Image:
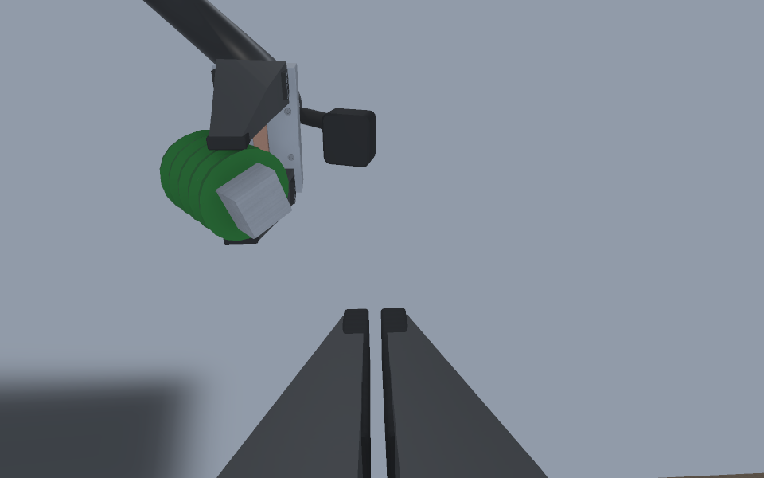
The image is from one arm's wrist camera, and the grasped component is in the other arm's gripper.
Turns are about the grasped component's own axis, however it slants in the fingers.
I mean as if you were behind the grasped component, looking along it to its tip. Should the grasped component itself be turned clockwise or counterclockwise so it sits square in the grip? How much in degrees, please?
Counterclockwise, 19.4 degrees
